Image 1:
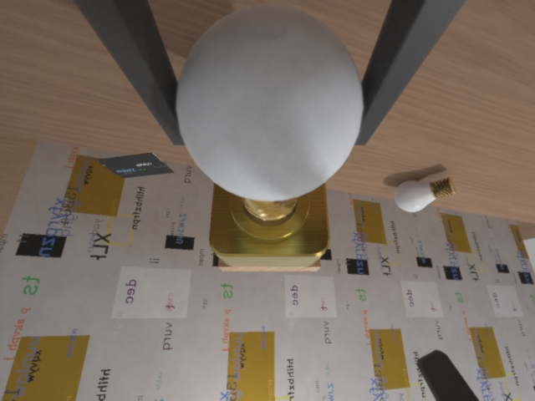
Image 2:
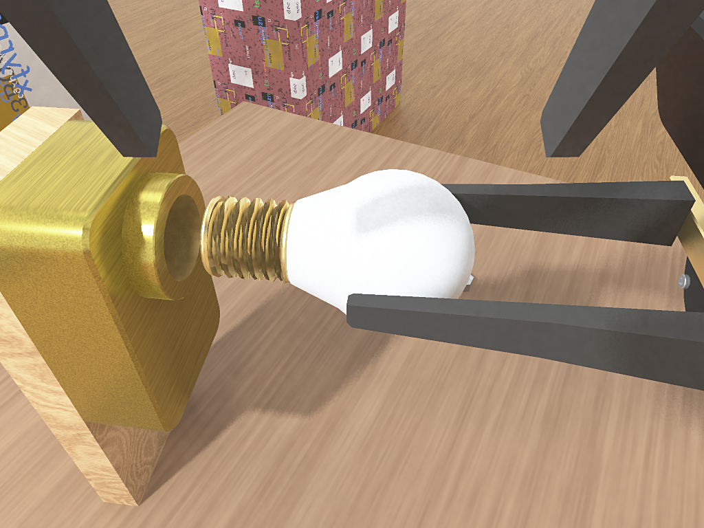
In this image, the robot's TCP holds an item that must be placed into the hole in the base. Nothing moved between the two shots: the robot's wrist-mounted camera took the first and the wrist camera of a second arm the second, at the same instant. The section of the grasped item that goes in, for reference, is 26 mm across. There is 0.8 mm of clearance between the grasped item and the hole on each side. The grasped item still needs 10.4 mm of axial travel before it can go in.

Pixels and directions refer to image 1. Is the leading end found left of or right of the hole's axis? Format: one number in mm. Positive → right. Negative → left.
0
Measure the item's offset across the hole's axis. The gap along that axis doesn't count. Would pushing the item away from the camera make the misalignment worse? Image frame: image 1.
No
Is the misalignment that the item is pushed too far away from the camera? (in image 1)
No
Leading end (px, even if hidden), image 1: [269, 194]
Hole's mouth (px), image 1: [269, 199]
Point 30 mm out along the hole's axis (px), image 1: [269, 170]
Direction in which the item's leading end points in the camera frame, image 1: [0.00, 0.38, 0.92]
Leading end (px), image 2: [214, 235]
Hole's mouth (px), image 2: [183, 237]
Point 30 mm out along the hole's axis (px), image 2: [276, 245]
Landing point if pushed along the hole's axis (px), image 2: [182, 233]
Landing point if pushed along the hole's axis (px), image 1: [269, 203]
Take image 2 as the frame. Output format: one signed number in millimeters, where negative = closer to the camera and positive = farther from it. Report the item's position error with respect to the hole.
-1
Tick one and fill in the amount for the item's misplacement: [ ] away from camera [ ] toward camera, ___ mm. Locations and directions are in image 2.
Toward camera, 1 mm
